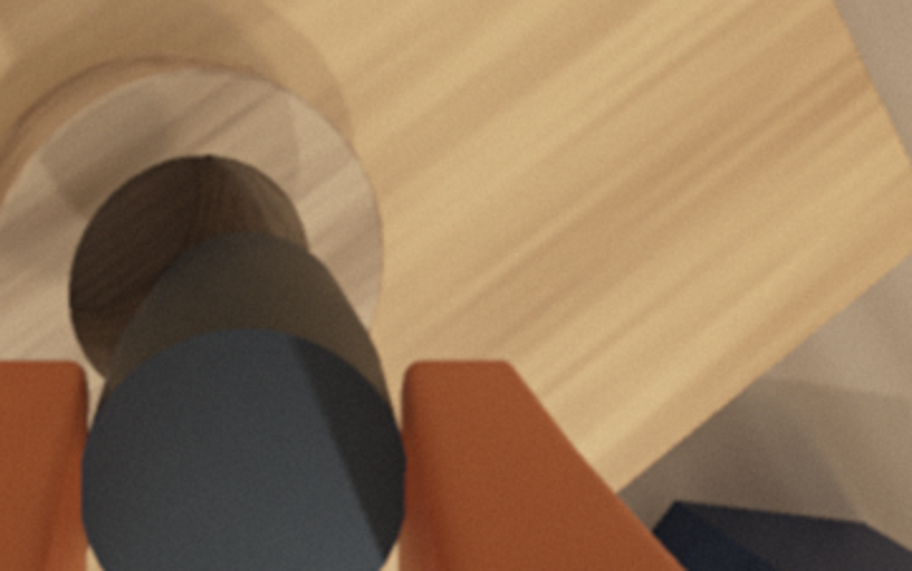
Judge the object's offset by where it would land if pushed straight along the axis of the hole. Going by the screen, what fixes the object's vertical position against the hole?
Bring it higher
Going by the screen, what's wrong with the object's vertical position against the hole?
It's low
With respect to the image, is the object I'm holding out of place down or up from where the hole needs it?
down
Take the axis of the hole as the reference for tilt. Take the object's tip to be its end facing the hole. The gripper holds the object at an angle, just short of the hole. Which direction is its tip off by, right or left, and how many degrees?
Right, 21 degrees
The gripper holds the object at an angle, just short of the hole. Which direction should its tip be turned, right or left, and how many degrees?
Left, 21 degrees
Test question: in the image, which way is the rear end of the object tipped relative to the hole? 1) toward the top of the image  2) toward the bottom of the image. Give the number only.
2
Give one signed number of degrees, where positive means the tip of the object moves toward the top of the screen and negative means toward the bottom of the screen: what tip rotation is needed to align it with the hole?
-2
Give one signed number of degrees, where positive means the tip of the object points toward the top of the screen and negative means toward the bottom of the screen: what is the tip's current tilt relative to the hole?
2
